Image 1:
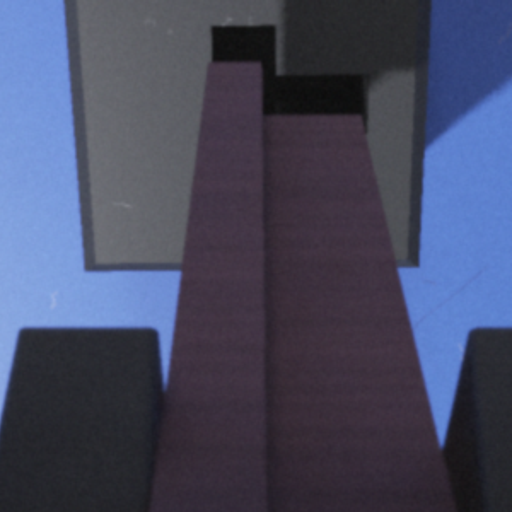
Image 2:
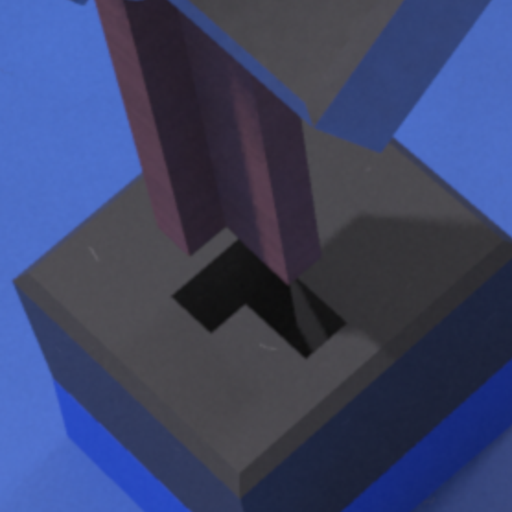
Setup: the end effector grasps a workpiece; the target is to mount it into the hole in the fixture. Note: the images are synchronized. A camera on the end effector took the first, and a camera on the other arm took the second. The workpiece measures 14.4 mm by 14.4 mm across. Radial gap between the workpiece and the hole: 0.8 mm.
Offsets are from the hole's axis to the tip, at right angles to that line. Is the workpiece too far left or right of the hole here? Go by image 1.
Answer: left
